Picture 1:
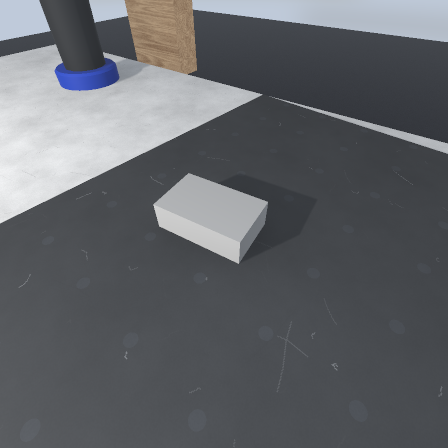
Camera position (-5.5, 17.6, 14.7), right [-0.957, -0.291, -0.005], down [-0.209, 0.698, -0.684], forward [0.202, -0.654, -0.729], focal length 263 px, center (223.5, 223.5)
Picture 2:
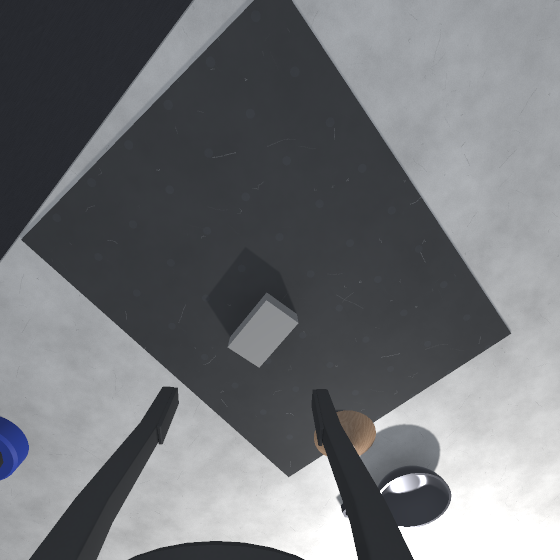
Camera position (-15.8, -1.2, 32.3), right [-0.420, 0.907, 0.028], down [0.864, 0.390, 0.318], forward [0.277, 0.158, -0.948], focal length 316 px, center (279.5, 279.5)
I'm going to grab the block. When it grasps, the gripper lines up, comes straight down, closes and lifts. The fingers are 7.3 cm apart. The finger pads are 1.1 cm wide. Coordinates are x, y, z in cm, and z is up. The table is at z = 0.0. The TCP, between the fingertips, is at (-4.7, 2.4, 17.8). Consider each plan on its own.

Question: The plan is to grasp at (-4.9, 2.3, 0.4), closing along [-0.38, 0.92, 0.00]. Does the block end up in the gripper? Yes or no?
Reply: No

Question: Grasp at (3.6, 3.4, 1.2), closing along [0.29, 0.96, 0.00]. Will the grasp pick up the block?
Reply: No.

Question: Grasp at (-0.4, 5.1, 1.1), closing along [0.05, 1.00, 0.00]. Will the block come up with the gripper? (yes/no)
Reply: yes
